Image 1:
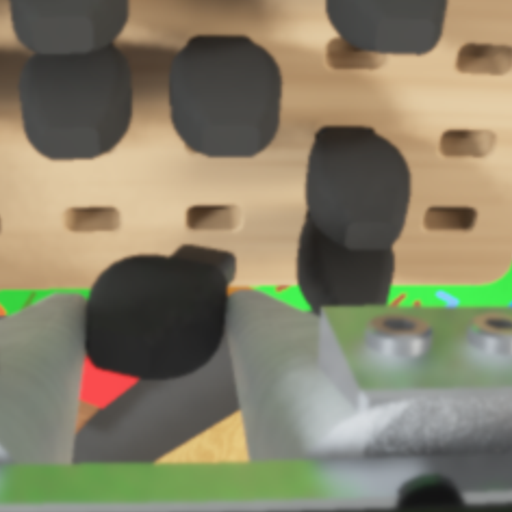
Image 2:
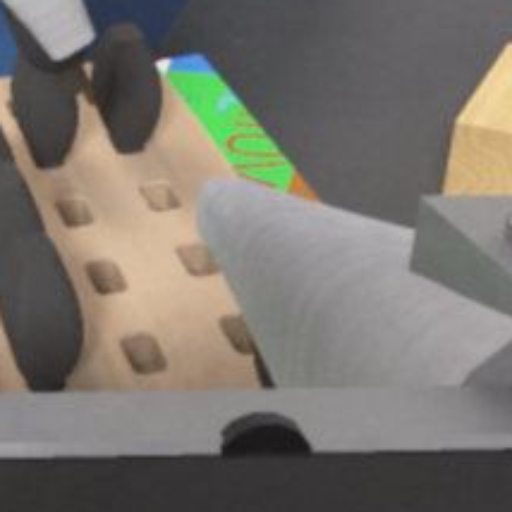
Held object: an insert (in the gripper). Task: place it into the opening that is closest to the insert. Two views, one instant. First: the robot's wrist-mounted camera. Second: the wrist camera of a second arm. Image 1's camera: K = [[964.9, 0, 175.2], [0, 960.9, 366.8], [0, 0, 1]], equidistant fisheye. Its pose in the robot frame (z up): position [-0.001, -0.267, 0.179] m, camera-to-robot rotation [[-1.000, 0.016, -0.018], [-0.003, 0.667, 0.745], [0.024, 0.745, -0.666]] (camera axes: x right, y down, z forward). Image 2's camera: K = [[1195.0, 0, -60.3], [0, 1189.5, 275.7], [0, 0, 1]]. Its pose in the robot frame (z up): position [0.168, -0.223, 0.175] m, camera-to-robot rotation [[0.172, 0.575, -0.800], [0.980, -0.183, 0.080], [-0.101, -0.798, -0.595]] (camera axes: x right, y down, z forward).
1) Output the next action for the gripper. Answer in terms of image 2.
Tilt the insert's tail end 14.0° right and 26.9° farther from the camera, pivoting on its tip. Shift the insert 1 mm left and 3 mm farther from the camera. Then slide it straight in.
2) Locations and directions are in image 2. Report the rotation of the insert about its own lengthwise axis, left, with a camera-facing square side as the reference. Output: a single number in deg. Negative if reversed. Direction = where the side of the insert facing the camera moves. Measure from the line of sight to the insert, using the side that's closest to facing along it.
1.3
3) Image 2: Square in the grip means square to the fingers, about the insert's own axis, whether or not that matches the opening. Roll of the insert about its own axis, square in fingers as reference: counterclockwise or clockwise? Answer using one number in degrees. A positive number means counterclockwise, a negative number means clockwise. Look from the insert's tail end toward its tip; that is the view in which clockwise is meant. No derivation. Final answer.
-4.1
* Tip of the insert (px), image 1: (207, 262)
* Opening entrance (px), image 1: (217, 141)
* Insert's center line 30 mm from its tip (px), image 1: (121, 351)
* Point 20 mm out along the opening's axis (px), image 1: (224, 219)
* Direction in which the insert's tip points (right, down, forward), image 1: [0.35, -0.42, 0.84]
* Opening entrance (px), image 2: (74, 211)
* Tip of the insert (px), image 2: (72, 76)
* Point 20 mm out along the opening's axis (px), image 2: (70, 116)
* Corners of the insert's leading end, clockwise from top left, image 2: (53, 64), (77, 53), (92, 87), (68, 99)
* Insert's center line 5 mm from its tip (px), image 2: (64, 59)
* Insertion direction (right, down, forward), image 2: [0.10, 0.80, 0.59]
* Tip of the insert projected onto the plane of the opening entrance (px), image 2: (78, 219)
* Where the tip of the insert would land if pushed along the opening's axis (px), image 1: (198, 141)
